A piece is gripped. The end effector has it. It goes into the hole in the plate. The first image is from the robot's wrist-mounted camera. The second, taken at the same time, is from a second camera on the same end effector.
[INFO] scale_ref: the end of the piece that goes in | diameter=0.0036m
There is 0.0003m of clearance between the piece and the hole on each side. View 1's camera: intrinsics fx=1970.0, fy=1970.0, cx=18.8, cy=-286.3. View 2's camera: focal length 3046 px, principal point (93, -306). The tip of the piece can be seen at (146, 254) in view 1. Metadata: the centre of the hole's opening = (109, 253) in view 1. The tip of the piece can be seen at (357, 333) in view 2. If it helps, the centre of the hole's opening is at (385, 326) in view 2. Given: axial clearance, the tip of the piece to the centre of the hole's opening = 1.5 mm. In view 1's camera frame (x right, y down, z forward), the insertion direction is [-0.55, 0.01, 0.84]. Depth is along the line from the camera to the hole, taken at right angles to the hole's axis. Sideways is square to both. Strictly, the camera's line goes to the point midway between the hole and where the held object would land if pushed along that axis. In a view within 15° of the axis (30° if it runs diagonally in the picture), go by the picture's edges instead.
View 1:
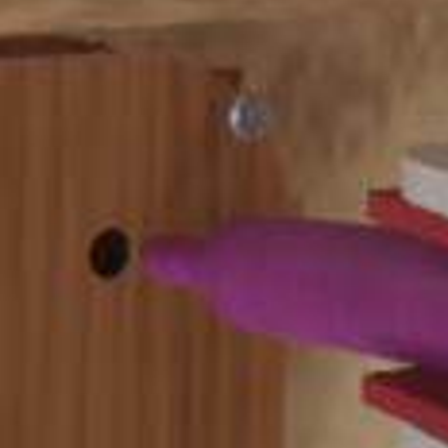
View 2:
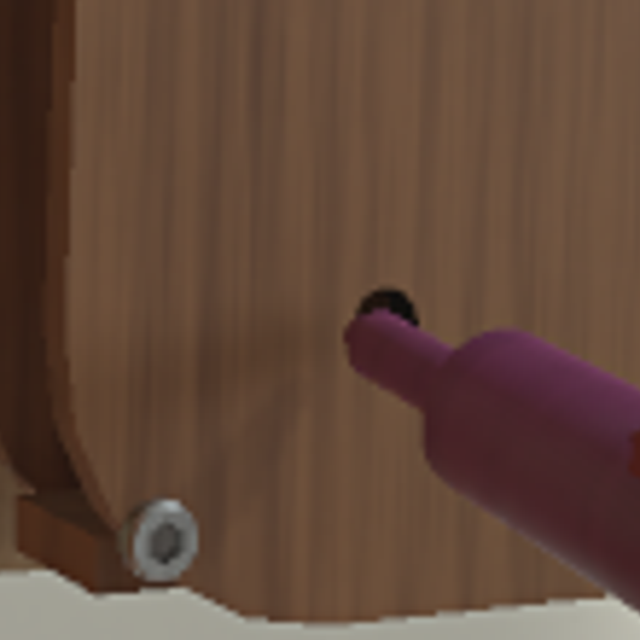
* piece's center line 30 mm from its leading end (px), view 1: (406, 294)
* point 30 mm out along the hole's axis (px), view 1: (368, 351)
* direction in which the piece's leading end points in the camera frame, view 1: [-0.54, 0.14, 0.83]
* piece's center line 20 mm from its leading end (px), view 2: (577, 461)
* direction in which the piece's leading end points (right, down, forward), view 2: [-0.44, -0.11, 0.89]
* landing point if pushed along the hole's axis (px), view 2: (343, 328)
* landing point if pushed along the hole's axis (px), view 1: (135, 250)

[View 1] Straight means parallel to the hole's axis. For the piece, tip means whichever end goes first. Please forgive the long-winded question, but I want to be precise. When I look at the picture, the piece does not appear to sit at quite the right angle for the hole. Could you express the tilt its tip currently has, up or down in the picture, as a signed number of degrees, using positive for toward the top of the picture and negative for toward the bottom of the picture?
-6.5°

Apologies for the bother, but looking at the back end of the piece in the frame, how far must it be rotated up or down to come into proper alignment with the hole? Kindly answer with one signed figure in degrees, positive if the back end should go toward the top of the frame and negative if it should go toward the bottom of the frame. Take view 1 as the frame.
-6.5°

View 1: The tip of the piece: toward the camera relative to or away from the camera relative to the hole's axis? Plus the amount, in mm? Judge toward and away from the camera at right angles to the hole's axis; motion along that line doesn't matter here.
away, 2 mm

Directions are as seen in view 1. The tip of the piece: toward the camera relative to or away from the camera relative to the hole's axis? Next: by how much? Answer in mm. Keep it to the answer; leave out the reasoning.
away, 2 mm

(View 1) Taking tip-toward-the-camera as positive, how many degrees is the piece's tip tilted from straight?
-3.4 degrees

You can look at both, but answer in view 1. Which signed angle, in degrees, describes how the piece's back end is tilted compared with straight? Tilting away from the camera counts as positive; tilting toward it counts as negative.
-3.4°

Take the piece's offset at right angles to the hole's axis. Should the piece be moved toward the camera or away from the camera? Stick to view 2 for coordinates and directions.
away from the camera

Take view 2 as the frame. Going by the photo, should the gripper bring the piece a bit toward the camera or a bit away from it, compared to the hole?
A bit away from the camera, 2 mm.

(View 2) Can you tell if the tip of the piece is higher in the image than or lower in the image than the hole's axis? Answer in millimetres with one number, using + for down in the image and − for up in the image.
+1

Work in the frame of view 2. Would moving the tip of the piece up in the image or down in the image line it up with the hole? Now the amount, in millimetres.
up, 1 mm
